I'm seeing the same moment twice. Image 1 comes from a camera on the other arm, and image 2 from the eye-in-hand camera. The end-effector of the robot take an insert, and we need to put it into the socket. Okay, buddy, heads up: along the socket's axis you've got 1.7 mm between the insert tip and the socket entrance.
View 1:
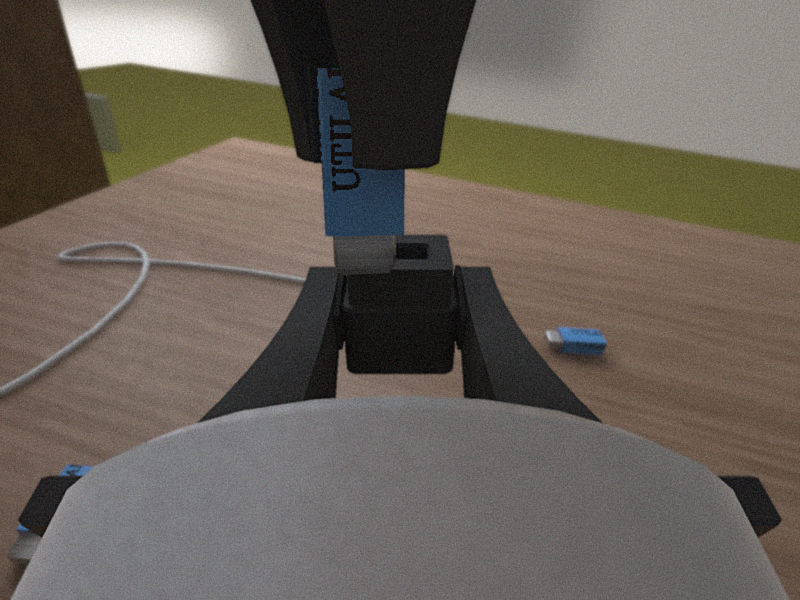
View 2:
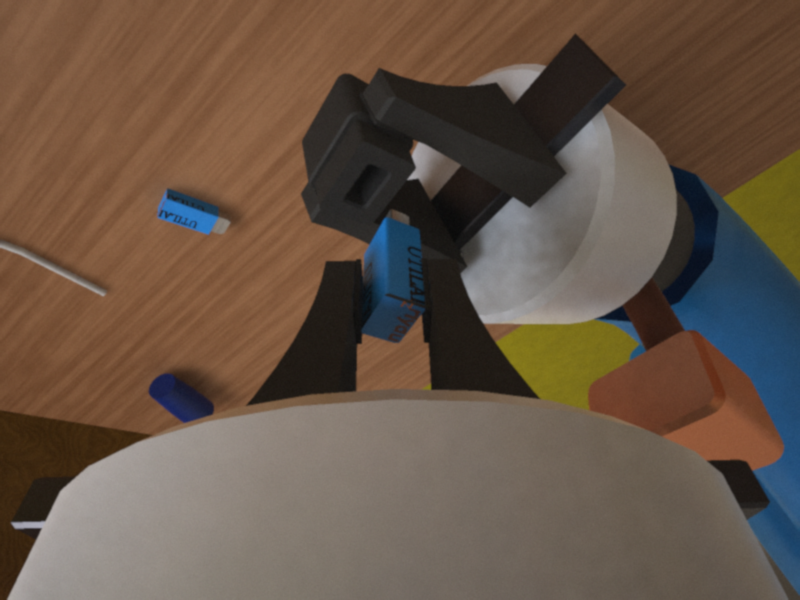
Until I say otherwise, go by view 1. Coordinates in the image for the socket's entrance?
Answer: x=400, y=250

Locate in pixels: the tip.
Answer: x=364, y=270

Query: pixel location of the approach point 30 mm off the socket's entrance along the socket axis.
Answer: x=400, y=73

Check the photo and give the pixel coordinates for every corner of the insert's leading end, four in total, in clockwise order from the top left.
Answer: x=339, y=268, x=387, y=266, x=390, y=273, x=339, y=274

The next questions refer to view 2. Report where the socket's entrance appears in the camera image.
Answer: x=366, y=187

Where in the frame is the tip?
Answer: x=390, y=225

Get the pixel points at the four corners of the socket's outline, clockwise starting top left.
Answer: x=369, y=164, x=390, y=174, x=364, y=208, x=344, y=200

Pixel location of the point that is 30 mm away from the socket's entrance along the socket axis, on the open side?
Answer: x=396, y=297

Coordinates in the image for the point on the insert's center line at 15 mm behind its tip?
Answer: x=391, y=267

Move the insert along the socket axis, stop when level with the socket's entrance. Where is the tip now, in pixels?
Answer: x=389, y=220

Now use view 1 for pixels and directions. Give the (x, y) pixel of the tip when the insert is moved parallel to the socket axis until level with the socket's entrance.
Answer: x=364, y=279

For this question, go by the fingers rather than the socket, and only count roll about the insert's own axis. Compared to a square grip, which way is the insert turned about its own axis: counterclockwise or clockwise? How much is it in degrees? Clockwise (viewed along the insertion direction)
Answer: 26° clockwise

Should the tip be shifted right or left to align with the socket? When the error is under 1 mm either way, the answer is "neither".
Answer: right

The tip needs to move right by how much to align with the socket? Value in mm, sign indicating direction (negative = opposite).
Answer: 6.3

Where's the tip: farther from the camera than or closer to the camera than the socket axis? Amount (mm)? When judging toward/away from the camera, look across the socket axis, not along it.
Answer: 9.9 mm closer

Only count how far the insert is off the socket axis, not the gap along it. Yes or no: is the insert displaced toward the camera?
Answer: Yes

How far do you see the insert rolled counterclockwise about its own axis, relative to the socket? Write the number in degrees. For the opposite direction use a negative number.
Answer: 8

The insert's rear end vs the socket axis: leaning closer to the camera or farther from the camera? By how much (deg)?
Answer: 14° farther

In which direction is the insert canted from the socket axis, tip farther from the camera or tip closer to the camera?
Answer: closer

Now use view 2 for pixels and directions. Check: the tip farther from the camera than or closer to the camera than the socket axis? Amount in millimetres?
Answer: 11.4 mm farther

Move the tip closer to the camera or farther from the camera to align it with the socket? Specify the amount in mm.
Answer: 11.4 mm closer
